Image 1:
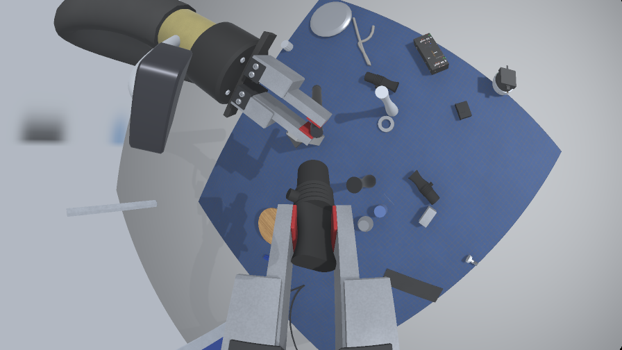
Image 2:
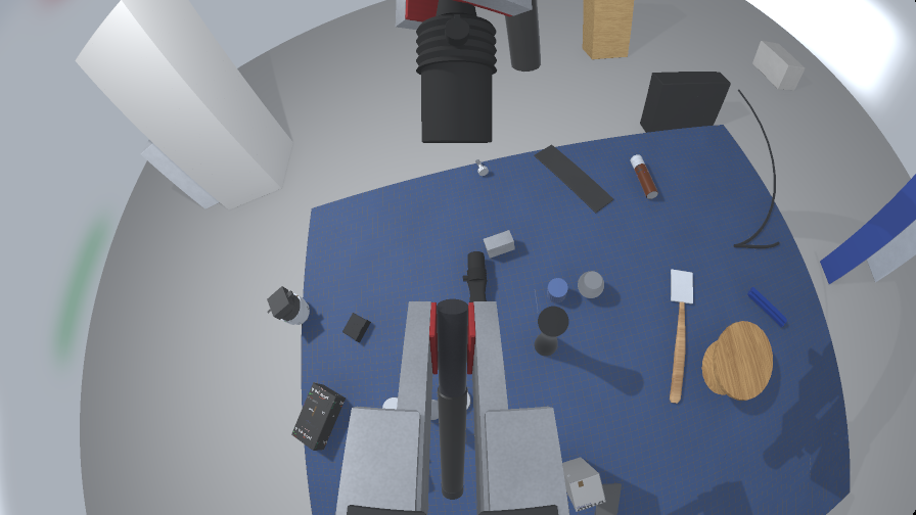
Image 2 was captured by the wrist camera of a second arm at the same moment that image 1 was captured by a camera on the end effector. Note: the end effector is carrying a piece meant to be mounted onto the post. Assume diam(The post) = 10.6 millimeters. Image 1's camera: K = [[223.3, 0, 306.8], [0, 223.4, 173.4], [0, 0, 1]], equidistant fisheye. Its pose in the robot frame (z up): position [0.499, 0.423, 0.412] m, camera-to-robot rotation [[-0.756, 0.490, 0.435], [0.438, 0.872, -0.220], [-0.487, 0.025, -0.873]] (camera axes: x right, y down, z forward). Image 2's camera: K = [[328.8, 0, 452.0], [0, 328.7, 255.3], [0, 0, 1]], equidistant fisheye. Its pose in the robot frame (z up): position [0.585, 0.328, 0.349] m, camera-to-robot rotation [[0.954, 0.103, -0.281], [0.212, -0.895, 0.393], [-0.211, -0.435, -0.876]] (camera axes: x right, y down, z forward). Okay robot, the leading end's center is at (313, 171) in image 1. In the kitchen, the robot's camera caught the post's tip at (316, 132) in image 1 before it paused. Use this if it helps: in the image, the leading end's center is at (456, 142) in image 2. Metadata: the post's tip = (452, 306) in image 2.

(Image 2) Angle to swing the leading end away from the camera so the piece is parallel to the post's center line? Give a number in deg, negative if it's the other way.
2.0
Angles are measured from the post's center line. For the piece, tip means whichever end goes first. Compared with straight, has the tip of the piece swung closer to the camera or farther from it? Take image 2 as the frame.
closer
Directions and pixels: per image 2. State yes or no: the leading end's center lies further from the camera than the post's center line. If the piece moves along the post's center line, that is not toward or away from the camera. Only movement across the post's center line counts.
no
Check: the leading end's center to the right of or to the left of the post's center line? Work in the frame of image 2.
right
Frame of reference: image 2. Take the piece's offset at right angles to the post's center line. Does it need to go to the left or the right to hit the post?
left
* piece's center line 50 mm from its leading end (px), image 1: (314, 237)
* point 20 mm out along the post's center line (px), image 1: (316, 145)
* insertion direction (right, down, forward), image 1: [0.04, -0.63, 0.77]
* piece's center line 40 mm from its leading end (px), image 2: (456, 11)
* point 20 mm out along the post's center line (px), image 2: (452, 249)
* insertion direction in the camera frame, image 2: [0.00, 0.94, 0.34]
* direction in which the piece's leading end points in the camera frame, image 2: [0.01, 0.95, 0.31]
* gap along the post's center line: 0.0525 m
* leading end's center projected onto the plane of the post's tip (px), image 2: (456, 309)
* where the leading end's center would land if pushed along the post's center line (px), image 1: (314, 132)
